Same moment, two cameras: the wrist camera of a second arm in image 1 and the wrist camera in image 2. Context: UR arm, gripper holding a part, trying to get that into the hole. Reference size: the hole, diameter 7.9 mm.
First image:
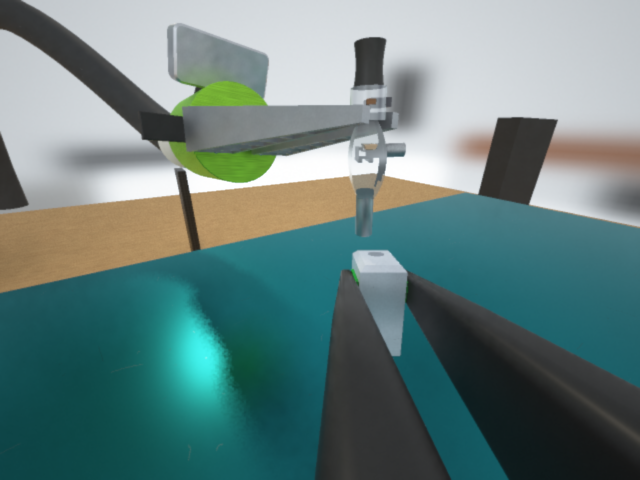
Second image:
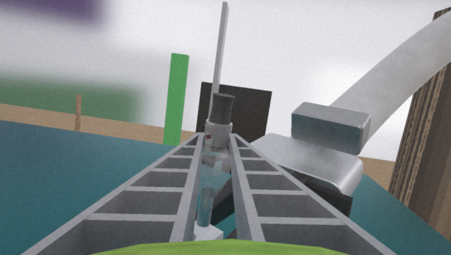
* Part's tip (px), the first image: (363, 233)
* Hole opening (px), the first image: (375, 253)
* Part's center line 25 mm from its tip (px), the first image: (365, 178)
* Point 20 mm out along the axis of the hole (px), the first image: (377, 212)
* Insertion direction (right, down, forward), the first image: [0.00, 0.97, 0.25]
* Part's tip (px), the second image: (202, 223)
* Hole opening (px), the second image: (189, 236)
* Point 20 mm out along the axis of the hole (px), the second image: (189, 206)
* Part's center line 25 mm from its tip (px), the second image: (209, 181)
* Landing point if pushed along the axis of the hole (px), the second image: (202, 239)
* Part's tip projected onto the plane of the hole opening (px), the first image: (362, 256)
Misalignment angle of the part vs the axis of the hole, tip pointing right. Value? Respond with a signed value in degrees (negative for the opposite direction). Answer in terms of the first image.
0
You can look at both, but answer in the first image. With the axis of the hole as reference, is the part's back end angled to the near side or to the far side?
Near side
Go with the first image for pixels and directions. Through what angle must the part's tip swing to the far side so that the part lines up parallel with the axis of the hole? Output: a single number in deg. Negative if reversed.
-9
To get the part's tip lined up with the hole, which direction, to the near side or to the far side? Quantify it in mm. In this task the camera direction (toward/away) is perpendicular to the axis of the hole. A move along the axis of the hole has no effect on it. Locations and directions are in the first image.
5 mm to the far side
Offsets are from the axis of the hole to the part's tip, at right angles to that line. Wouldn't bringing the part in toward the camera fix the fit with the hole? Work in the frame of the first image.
No
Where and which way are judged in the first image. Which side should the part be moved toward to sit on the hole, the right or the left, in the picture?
right
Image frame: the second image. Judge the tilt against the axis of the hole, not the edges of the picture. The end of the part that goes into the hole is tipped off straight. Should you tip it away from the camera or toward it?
away
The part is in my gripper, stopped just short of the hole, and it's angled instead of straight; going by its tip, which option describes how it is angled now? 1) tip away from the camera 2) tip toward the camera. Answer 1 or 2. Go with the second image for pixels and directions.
2
